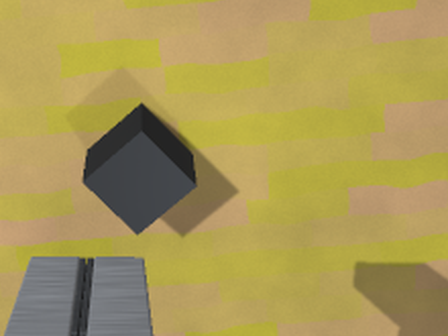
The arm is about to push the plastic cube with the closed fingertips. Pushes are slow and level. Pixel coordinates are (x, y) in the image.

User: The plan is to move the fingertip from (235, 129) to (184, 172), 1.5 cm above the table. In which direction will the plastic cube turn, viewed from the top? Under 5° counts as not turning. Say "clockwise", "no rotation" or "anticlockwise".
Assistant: clockwise
